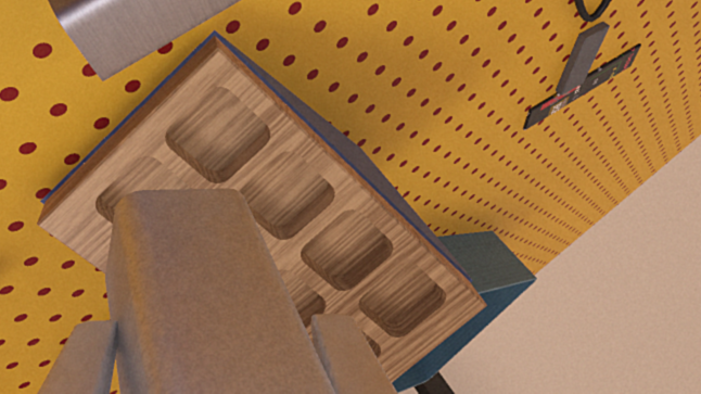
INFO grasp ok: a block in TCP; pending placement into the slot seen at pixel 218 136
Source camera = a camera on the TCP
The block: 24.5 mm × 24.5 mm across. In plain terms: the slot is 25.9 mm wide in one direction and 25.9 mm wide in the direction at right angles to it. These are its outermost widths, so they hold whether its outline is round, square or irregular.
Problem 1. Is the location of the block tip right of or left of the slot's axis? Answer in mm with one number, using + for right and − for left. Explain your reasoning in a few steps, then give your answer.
Leading end at (175, 240), slot at (218, 136)
Gap along the axis ≈ 68.0 mm
Pushed straight in, it lands at (173, 108)
Its miss has a component of 41.5 px left
Scale that way ≈ 3.33 px/mm
Offset = 41.5 / 3.33 = 12.5 mm
Answer: -12.5
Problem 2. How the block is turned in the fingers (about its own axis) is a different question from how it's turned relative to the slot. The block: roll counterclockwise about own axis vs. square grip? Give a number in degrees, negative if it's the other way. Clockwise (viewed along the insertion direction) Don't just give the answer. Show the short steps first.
Across its leading end, its midline runs from (109, 244) to (236, 237)
Square in the fingers, that would run from (109, 254) to (237, 227)
So it's rolled about 12° clockwise
Answer: -12
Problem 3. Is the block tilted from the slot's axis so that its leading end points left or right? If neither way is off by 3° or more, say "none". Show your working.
Leading end at (175, 240)
30 mm back along its center line: (216, 385)
If it were straight, that would be at (177, 364)
The difference has a component of 36.0 px right
At about 7.05 px/mm, that's 36.0 / 7.05 = 5.1 mm
Its rear end leans asin(5.1 / 30) = 10° that way, so its leading end points left
Answer: Left
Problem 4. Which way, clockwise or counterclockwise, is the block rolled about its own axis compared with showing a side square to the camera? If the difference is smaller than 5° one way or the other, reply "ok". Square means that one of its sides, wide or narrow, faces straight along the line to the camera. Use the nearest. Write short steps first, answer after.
Across its leading end, its midline runs from (109, 244) to (236, 237)
Square to the camera, that would run from (111, 261) to (237, 220)
So it's rolled about 21° clockwise
Answer: Clockwise
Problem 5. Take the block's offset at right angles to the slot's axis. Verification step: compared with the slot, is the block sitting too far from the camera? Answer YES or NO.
NO
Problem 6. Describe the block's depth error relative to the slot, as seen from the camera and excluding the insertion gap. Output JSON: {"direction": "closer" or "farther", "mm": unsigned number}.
{"direction": "closer", "mm": 10.8}
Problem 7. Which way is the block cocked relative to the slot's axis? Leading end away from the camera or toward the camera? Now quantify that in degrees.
11° toward
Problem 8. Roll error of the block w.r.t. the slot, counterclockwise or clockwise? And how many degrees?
36° counterclockwise
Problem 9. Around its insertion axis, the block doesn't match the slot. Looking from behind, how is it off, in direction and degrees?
Counter-clockwise by 36°
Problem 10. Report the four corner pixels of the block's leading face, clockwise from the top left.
(117, 190), (249, 187), (224, 283), (102, 293)
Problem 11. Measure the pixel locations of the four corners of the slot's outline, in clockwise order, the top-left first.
(157, 138), (218, 79), (277, 134), (218, 189)
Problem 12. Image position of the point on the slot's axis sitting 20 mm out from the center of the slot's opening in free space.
(224, 166)
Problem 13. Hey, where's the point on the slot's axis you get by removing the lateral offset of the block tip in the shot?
(245, 279)
